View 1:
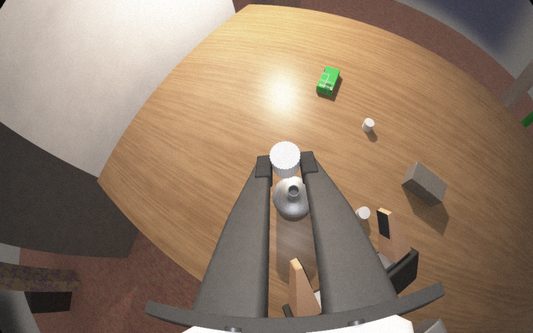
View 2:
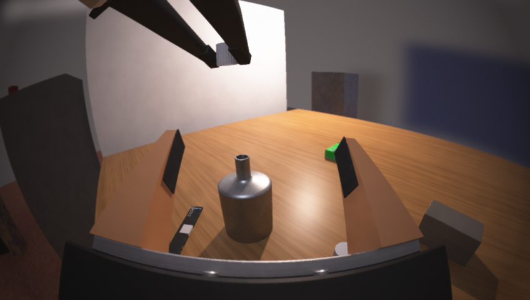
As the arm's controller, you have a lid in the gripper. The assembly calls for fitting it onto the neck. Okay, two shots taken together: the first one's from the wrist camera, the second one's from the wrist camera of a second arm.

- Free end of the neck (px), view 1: x=293, y=190
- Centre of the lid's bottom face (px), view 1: x=286, y=165
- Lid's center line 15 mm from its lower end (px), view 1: x=285, y=156
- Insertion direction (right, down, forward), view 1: [0.13, 0.35, 0.93]
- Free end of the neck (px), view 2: x=242, y=156
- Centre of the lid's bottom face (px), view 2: x=228, y=65
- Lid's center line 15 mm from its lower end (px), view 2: x=227, y=46
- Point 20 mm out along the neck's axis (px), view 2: x=240, y=134
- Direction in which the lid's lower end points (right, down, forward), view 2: [0.04, 0.93, 0.36]
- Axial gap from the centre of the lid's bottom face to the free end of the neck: 7.73 cm
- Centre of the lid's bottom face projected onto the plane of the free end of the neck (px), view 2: x=235, y=157
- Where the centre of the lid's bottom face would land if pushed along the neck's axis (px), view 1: x=289, y=193
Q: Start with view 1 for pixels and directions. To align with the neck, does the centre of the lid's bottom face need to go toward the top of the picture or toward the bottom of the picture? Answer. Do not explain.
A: Up
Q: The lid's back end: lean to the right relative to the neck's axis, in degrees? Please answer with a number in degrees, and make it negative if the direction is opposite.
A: 0
